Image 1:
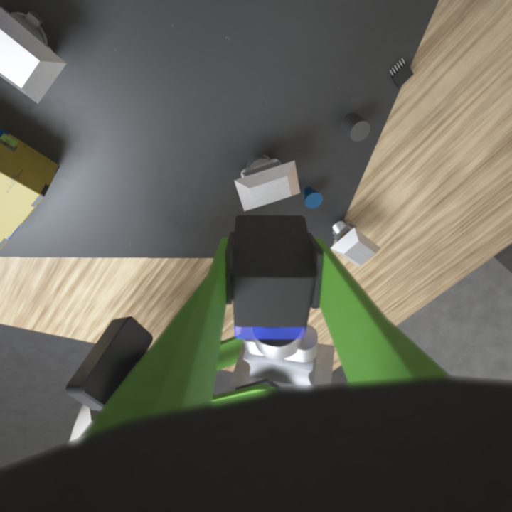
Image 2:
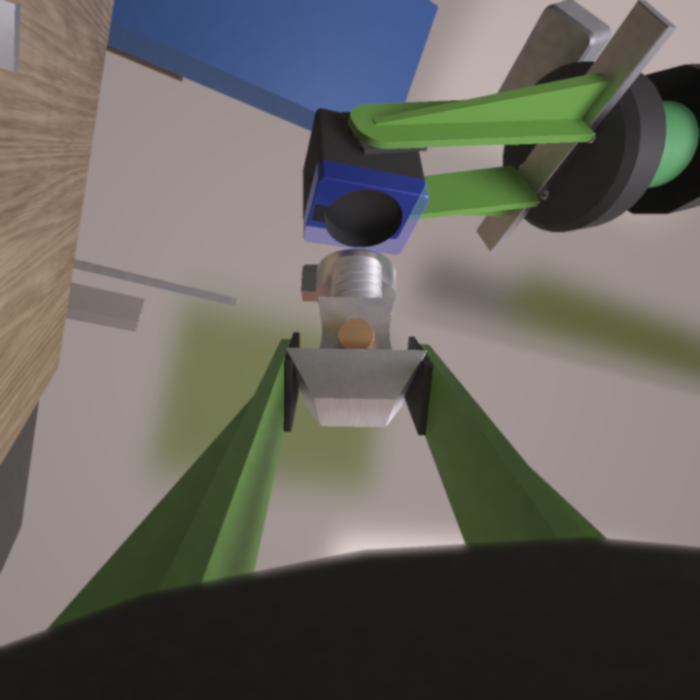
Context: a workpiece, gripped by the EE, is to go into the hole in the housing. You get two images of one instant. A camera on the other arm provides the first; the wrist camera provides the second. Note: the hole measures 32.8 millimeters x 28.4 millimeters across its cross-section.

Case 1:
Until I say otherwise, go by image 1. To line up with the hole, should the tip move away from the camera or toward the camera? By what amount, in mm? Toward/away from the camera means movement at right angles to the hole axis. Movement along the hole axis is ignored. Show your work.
Image 1: tip at (277, 324), hole at (268, 304)
Image 2: tip at (355, 270), hole at (363, 220)
Let g be the gap along the axis, d the offset away from image 1's camera, and s the offset to the right in image 1
s ≈ 5.0 mm
In image 1 it looks 10.2 mm out along the axis: 0.65 g - 0.76 d + 0.02 s = 10.2
In image 2 it looks -4.4 mm across the axis (right is positive): -0.97 d - 0.26 s = -4.4
Solving: g = 19.3 mm, d = 3.2 mm
Final answer: toward, 3.2 mm
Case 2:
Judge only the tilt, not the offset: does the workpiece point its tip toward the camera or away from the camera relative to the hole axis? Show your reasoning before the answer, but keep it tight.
Tip at (277, 324)
50 mm back along its center line: (284, 371)
If it were straight, that would be at (272, 374)
The difference has a component of 3.6 px away from the camera
At about 1.48 px/mm, that's 3.6 / 1.48 = 2.4 mm
Its back end leans asin(2.4 / 50) = 3° that way, so its tip points toward the camera
Final answer: toward
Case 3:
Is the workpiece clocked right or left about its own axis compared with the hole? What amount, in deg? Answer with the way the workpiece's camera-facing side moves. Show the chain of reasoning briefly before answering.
Across its tip, its midline runs from (253, 321) to (302, 328)
Matched to the hole, that would run from (252, 326) to (302, 322)
So it's rolled about 15° left
Final answer: left, 15°
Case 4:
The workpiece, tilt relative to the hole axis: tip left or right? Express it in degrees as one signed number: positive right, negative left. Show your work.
Tip at (277, 324)
50 mm back along its center line: (284, 371)
If it were straight, that would be at (272, 374)
The difference has a component of 11.6 px right
At about 1.61 px/mm, that's 11.6 / 1.61 = 7.2 mm
Its back end leans asin(7.2 / 50) = 8° that way, so its tip points left
Final answer: -8
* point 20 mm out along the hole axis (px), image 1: (267, 329)
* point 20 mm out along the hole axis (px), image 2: (367, 263)
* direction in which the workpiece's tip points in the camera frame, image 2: [0.02, -0.93, 0.37]
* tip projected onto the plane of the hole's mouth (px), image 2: (352, 229)
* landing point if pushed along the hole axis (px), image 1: (279, 299)
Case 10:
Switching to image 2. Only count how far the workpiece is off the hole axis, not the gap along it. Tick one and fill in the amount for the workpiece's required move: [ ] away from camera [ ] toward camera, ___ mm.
Toward camera, 4.0 mm
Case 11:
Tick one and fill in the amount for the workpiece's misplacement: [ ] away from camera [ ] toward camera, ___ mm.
Away from camera, 4.0 mm
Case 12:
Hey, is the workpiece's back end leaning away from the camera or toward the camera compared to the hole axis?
away
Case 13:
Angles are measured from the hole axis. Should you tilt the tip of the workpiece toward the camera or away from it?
away
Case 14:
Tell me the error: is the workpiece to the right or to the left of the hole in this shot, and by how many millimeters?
To the left, 4.4 millimeters
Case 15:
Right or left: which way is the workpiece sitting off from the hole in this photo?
left
